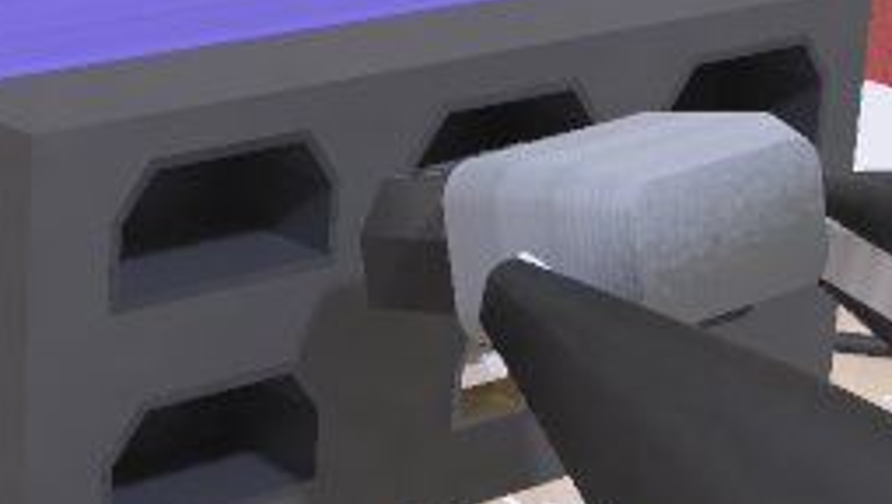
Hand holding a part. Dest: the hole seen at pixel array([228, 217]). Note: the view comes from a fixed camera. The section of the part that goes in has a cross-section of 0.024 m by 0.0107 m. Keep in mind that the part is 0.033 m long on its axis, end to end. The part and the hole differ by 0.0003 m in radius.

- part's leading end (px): (459, 219)
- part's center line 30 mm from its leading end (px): (706, 231)
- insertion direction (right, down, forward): [-0.69, -0.27, 0.67]
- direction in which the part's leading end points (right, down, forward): [-0.66, -0.05, 0.75]
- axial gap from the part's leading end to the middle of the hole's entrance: 11.8 mm
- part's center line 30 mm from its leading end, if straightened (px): (713, 310)
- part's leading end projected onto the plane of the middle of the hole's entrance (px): (368, 186)
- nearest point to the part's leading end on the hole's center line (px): (318, 251)

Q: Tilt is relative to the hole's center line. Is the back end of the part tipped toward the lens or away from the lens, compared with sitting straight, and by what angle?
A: Toward the lens, 7°

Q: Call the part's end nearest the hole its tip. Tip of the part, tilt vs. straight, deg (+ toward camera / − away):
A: -7°

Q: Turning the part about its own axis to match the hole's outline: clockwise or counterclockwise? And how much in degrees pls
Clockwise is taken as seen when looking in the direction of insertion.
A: clockwise, 3°

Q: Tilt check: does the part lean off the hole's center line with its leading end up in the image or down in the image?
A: down

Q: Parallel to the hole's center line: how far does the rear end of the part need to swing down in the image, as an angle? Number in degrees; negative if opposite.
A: 11

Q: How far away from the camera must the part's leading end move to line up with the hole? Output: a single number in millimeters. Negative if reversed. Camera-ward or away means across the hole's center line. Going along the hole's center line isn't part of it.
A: -15.5
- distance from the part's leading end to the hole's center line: 17.0 mm
